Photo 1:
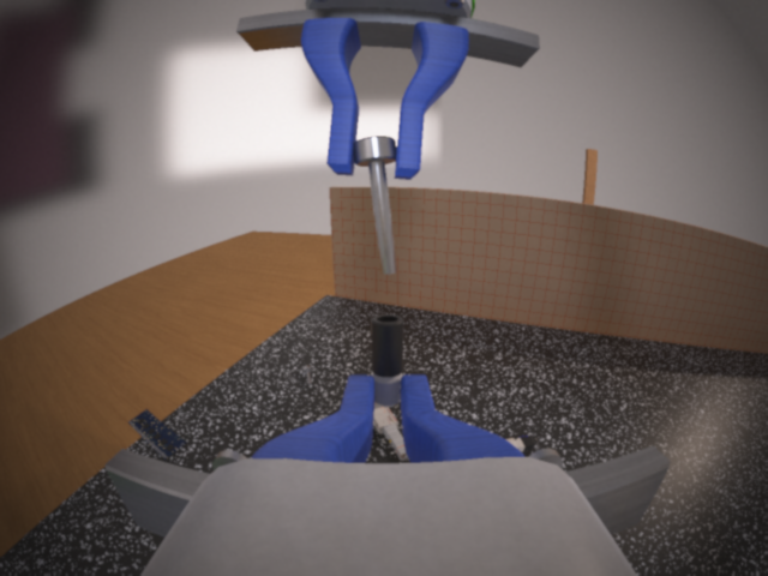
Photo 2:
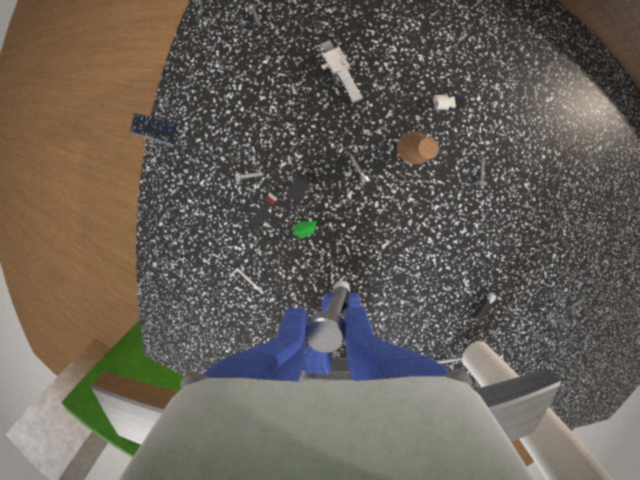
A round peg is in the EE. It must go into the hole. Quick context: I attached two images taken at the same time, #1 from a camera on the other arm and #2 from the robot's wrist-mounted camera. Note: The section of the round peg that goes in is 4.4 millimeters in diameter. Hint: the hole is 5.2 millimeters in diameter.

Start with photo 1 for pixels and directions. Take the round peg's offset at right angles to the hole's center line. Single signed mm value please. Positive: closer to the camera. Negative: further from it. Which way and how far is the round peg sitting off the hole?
-10.6

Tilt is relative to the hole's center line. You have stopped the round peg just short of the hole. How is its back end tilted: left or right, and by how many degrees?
Left, 6°

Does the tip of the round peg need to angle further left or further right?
Further left

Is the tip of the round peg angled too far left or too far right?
Too far right
